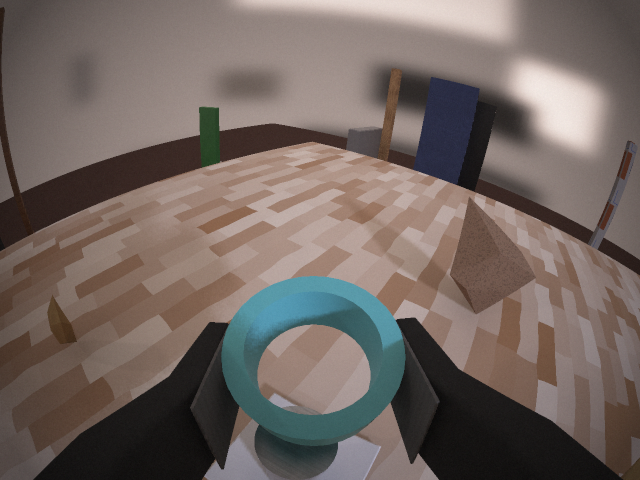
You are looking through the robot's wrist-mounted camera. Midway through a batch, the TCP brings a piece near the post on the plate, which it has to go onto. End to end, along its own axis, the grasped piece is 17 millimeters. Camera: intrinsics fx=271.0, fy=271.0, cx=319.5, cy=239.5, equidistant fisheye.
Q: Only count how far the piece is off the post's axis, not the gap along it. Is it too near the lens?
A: No

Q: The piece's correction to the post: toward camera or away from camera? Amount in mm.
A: Toward camera, 18.5 mm.

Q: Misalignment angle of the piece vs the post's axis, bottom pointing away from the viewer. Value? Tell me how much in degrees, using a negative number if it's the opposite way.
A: 10

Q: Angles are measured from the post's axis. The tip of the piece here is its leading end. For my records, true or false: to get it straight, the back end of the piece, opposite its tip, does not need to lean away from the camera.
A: False

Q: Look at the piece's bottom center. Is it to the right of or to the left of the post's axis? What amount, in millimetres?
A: 2.0 mm right

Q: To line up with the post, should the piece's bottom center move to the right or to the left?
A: Left
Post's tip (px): (296, 441)
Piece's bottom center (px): (313, 372)
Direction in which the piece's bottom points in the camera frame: [-0.01, 0.74, 0.67]
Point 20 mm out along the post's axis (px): (298, 419)

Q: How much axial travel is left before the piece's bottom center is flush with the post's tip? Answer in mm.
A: Can't tell exactly when looking along the axis: roughly 4 to 15 mm. A look from the side would help.
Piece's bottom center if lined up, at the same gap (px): (297, 431)
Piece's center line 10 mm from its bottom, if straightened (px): (316, 353)
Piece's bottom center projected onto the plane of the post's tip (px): (311, 387)
